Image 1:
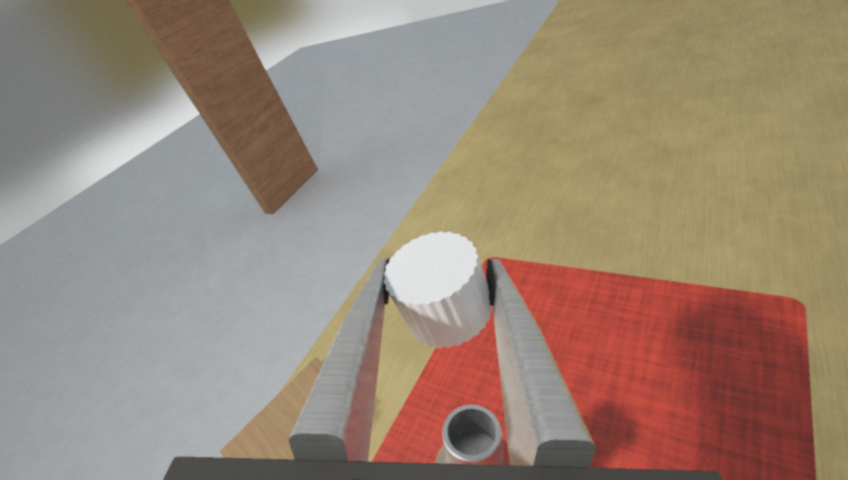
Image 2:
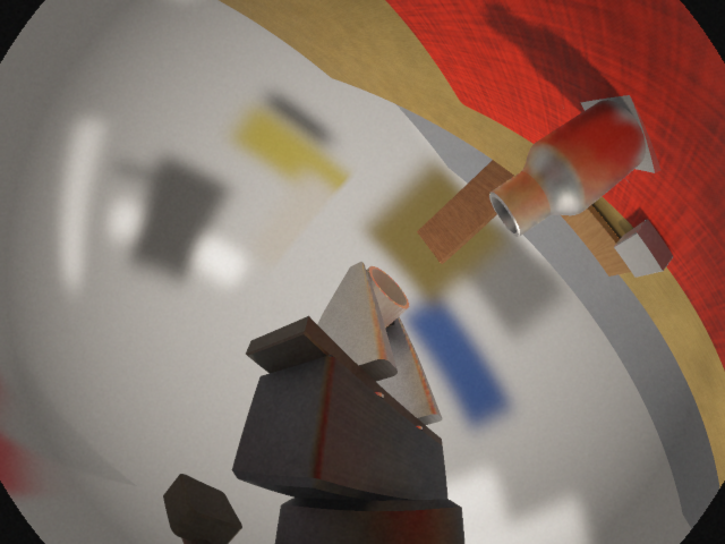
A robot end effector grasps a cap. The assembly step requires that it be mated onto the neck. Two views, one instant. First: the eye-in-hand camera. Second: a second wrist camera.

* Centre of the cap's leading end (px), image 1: [448, 309]
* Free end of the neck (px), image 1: [471, 430]
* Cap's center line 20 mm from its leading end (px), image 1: [431, 270]
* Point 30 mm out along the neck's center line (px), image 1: [466, 390]
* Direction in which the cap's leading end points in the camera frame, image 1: [0.31, 0.72, 0.62]
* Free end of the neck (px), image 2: [503, 215]
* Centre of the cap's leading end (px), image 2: [389, 286]
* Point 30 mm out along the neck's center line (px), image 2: [453, 248]
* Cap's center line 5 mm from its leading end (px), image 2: [383, 292]
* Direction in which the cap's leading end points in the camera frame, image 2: [0.66, -0.67, -0.33]
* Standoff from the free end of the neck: 69.3 mm
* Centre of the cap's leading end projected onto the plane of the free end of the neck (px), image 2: [500, 215]
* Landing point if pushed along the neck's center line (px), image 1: [464, 419]
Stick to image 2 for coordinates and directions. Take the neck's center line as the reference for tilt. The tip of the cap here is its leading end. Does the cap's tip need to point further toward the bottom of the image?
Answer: Yes
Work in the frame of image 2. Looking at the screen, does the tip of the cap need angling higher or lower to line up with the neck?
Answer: Lower
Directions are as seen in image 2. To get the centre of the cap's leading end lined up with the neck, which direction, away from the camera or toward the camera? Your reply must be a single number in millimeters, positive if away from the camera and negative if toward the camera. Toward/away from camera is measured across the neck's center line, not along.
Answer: -6.1
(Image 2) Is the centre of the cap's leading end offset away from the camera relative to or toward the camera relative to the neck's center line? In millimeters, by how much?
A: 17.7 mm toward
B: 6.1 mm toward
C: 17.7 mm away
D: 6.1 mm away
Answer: D
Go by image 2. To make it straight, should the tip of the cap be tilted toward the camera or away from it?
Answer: The tip should be tilted 1.9° away from the camera.
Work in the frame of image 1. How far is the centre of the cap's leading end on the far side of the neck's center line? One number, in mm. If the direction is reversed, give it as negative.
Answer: 5.7
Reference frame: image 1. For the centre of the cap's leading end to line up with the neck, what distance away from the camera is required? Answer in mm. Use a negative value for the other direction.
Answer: -5.7
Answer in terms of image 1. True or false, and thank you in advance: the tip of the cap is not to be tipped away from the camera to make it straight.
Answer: True
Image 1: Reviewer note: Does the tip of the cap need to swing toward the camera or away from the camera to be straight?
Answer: The tip needs to swing 3.6° toward the camera.
